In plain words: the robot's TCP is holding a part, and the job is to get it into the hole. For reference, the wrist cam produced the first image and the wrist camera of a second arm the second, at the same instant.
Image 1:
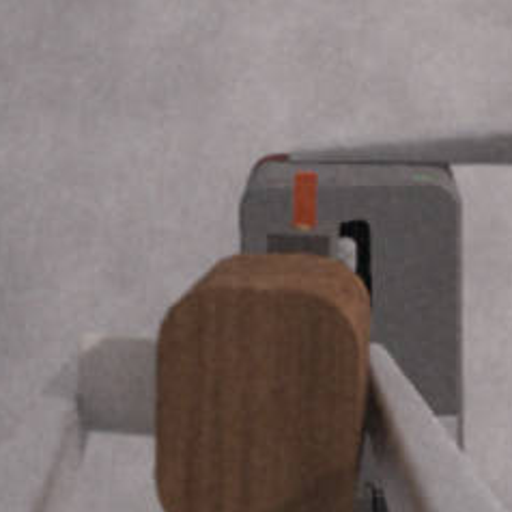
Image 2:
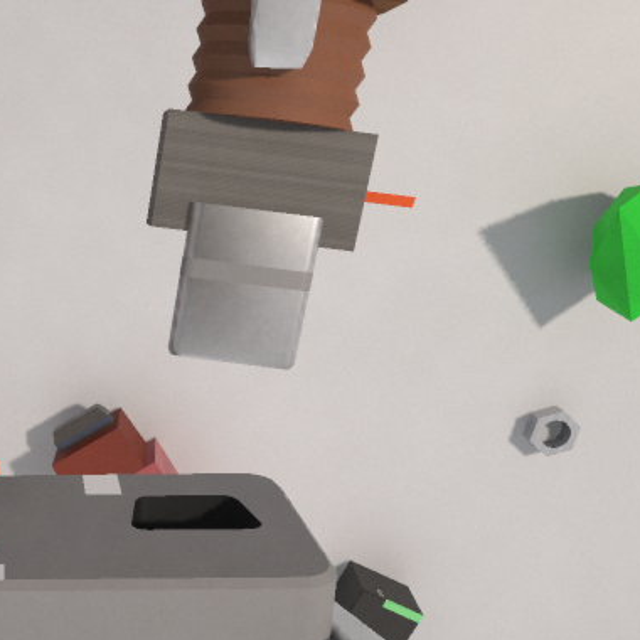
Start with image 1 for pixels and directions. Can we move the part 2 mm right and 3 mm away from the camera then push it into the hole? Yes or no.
No. Tilt the part's rear end 4.3 degrees right and 7.2 degrees away from the camera, pivoting on its tip. Roll it 2.8 degrees counterclockwise, as seen from its rear end. Then make that move, and push it straight in.
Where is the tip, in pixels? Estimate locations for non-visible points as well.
(318, 291)
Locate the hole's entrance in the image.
(335, 271)
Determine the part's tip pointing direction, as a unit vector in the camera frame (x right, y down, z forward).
[0.16, -0.10, 0.98]
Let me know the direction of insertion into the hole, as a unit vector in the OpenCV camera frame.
[0.09, -0.23, 0.97]
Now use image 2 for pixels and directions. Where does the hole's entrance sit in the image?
(191, 511)
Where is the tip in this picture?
(225, 355)
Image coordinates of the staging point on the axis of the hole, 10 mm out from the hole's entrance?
(195, 430)
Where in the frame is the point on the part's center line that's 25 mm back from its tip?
(267, 121)
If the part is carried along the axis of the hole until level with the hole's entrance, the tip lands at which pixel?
(215, 505)
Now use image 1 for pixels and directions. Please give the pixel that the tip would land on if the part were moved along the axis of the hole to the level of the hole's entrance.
(321, 249)
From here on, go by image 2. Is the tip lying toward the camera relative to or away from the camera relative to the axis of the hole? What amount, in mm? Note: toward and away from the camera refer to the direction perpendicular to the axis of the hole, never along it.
away, 2 mm
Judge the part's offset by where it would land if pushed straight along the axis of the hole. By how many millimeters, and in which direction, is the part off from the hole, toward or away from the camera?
2 mm away from the camera
